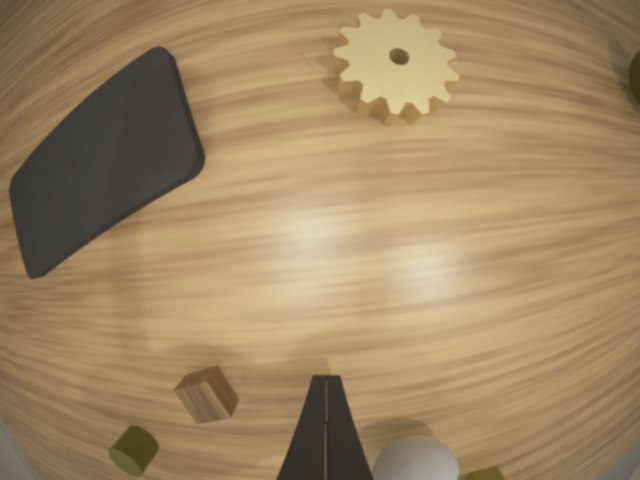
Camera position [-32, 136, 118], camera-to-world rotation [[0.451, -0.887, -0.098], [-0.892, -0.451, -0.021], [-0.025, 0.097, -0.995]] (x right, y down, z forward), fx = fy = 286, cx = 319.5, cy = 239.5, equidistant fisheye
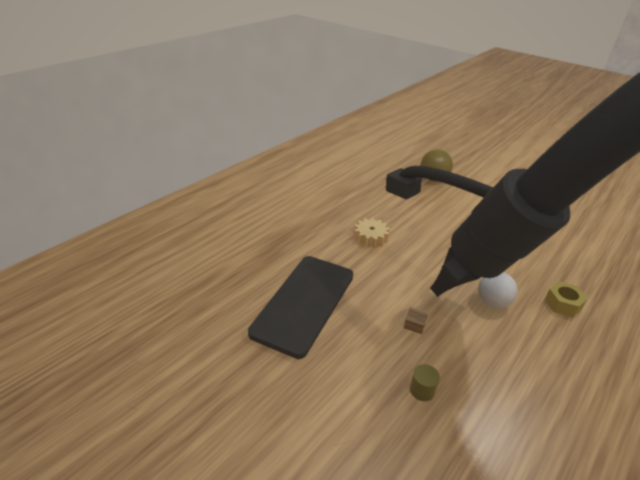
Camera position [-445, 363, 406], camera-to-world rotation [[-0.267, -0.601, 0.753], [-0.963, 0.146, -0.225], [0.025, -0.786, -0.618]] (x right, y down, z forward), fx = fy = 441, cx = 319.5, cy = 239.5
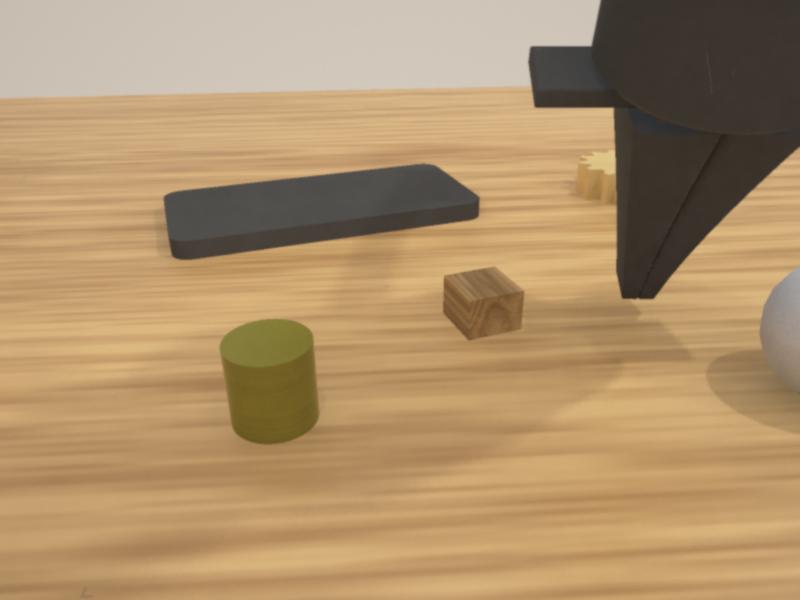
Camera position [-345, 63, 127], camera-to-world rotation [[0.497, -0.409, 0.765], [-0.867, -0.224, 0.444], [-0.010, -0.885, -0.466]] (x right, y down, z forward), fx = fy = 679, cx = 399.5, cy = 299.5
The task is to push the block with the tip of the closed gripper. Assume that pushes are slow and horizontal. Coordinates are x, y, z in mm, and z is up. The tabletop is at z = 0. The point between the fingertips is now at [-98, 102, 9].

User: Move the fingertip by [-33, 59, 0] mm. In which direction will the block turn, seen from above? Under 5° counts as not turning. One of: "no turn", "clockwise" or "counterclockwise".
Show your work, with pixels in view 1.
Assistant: The push goes from [326, 382] to [188, 375].
In view 1, it goes mostly left.
The center of mass is at [207, 395].
The push's line passes above the center of mass.
Pushing left, above the center of mass, turns it counterclockwise.
Answer: counterclockwise

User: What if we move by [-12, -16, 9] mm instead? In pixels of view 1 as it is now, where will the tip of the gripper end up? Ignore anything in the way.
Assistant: [345, 423]
